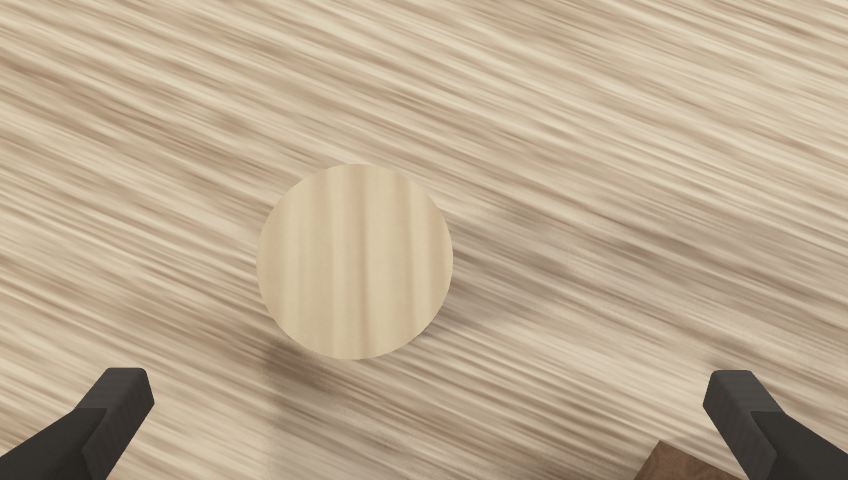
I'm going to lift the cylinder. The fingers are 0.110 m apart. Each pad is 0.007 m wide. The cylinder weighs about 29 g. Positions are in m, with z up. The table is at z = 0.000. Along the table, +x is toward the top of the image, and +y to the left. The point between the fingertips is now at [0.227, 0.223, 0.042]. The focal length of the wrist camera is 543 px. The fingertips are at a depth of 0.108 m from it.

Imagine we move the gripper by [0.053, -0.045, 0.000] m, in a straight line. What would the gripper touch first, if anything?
The cylinder

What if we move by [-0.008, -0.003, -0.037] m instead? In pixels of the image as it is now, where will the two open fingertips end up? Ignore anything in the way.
[229, 401] and [647, 403]

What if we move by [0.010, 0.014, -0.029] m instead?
[160, 332] and [590, 333]
